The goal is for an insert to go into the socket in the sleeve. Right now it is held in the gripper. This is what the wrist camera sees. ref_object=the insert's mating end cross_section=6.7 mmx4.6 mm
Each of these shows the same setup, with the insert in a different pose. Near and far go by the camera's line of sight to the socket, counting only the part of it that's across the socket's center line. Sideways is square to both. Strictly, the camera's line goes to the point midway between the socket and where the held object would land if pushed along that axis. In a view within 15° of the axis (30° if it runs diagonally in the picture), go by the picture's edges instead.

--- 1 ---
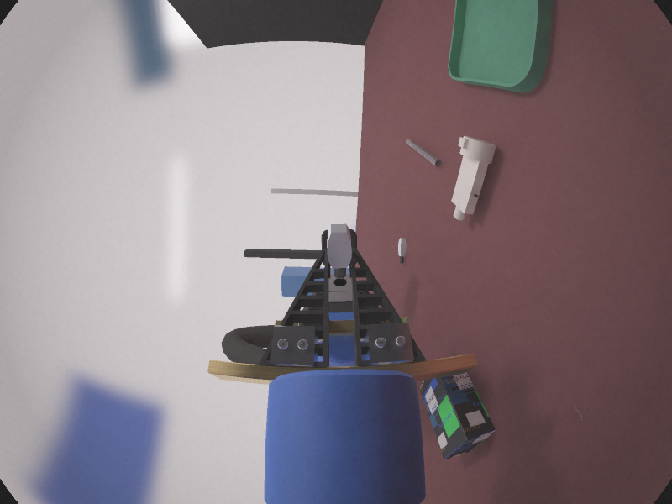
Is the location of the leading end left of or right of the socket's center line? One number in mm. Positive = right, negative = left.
0.0
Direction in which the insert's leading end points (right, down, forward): [0.03, 0.64, 0.77]

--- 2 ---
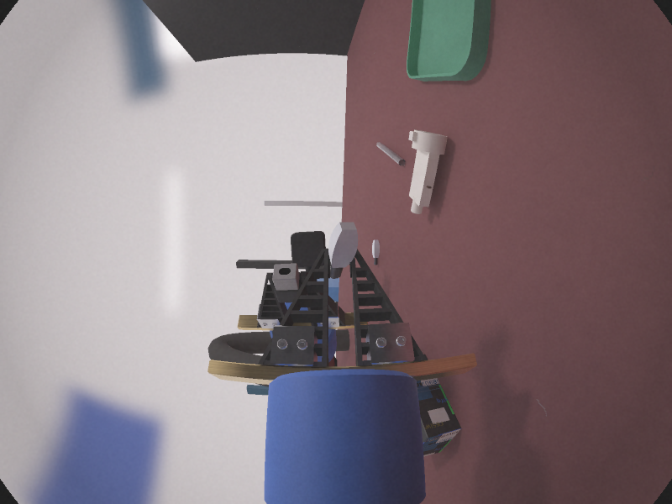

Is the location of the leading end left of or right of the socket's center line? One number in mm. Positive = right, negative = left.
27.8
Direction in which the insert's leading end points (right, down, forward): [-0.17, 0.68, 0.72]

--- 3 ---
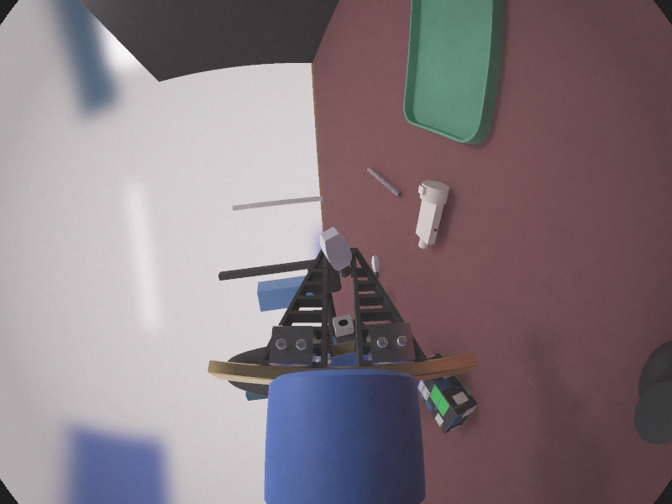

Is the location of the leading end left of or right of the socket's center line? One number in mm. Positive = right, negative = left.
1.9
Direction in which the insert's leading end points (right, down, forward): [0.24, 0.55, 0.80]

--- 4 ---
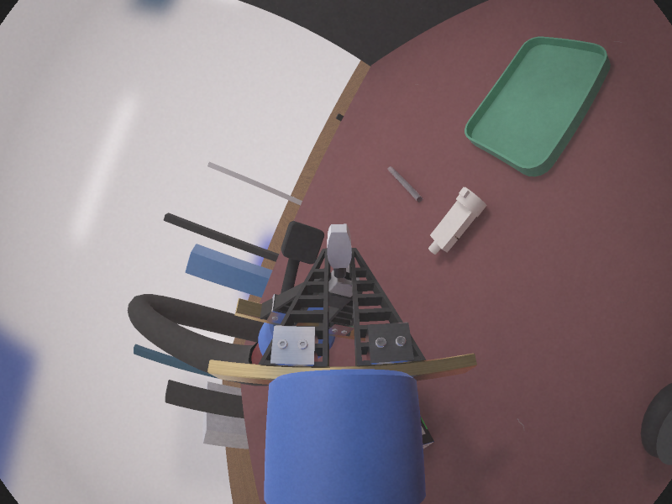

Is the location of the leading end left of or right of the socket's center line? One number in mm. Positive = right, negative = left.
-4.0
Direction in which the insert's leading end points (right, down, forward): [0.03, 0.64, 0.77]
